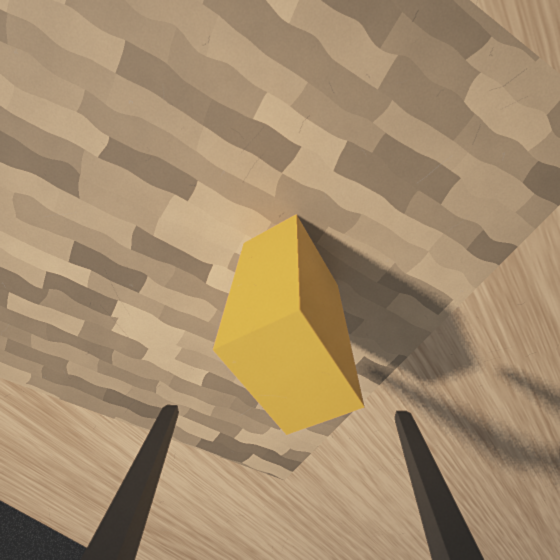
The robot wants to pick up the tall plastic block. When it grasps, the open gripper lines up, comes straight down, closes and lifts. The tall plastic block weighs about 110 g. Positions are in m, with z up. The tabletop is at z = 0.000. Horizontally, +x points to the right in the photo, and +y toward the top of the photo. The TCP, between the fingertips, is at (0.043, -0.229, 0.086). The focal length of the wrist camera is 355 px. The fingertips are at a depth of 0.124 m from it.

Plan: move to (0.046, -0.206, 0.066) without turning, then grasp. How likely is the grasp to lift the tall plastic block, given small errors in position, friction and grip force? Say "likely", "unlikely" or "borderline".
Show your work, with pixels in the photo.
Open fingertips: (193, 320) and (400, 324)
Their height above the table: 0.066 m
Way in: clear.
The fingers overlap it by 0.019 m from their tips.
Width at the pads: 0.038 m
Once gripped, the pads press on it about 20° from head-on.
Weight: about 110 g
Center of mass: (292, 308), 0.011 m horizontally from the middle of where it's gripped
The pads can hold that.
Answer: likely

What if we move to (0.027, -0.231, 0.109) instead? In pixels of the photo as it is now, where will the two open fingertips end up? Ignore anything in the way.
(104, 473) and (358, 480)

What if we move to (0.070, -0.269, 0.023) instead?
(266, 367) and (403, 370)

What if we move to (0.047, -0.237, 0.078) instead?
(197, 404) and (397, 409)

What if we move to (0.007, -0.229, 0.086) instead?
(77, 406) and (291, 411)

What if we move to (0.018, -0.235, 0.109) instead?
(78, 479) and (327, 487)

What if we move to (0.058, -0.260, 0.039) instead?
(242, 375) and (392, 378)

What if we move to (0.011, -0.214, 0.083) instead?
(81, 367) and (303, 372)

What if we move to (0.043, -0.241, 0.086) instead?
(182, 430) and (390, 435)
